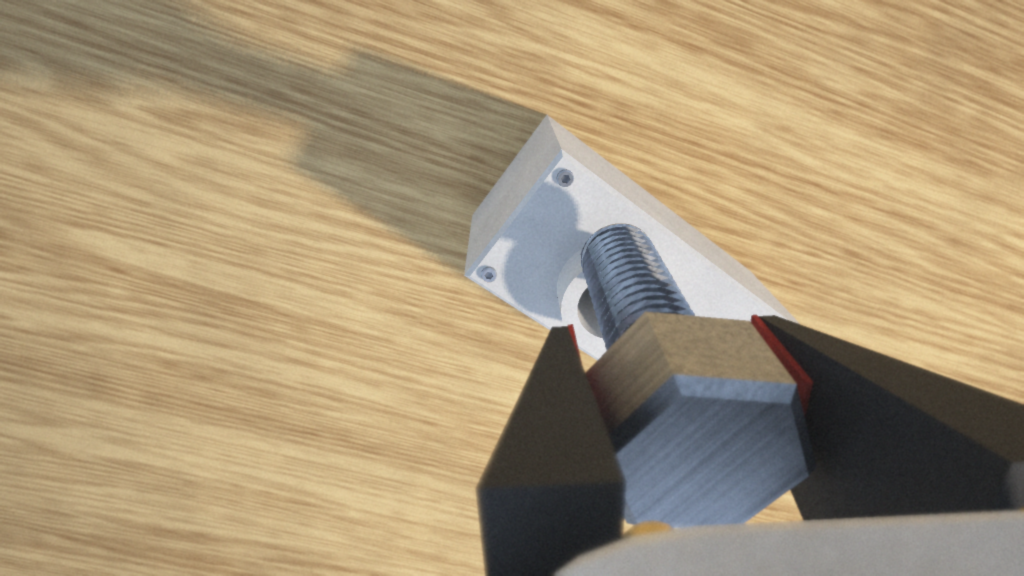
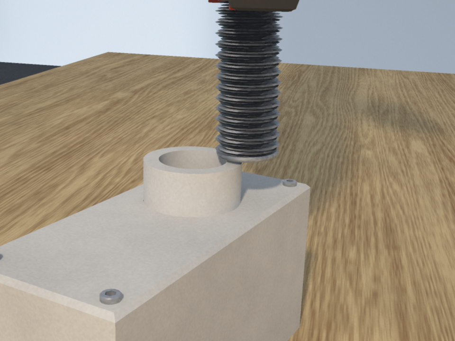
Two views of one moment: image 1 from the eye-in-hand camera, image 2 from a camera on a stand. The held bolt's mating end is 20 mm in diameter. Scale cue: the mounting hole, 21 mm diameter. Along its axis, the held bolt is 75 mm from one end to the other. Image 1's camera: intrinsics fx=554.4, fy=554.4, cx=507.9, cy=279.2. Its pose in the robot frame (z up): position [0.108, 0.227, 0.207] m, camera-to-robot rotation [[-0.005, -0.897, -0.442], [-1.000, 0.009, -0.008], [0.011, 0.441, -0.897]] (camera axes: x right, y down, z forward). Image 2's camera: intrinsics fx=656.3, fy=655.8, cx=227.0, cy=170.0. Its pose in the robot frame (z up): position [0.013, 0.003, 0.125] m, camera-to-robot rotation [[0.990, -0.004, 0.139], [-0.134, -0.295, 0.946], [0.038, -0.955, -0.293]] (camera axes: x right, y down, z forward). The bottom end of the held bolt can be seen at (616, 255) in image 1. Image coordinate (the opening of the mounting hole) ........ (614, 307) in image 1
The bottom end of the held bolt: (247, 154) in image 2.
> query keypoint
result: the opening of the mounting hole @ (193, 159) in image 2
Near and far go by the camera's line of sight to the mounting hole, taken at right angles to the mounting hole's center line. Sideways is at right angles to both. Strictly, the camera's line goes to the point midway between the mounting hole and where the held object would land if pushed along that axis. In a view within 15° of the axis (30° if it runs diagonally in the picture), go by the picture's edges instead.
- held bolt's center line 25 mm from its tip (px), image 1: (637, 302)
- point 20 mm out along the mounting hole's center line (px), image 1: (628, 346)
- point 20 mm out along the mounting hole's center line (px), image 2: (194, 94)
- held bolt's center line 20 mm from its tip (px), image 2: (248, 90)
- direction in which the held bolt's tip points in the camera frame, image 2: [0.00, 0.95, 0.30]
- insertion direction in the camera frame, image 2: [-0.04, 0.96, 0.29]
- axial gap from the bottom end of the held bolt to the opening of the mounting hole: 1.3 mm
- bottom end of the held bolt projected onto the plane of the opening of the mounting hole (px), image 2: (247, 158)
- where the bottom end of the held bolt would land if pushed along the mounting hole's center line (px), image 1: (615, 253)
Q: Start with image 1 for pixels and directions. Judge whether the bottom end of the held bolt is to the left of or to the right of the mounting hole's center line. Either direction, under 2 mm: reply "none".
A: right
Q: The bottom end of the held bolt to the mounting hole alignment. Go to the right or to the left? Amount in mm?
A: 6.2 mm left
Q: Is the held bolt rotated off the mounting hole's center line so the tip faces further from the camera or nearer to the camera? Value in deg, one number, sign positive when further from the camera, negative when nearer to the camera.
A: -1.9
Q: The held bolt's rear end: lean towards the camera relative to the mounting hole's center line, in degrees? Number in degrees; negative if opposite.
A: -1.9
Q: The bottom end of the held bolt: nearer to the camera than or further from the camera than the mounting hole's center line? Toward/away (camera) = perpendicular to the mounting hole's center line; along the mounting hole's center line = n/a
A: nearer
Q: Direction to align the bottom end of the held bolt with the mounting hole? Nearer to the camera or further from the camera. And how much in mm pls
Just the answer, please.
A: 15.8 mm further
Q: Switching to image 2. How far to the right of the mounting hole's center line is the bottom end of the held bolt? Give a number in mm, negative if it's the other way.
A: +16.7
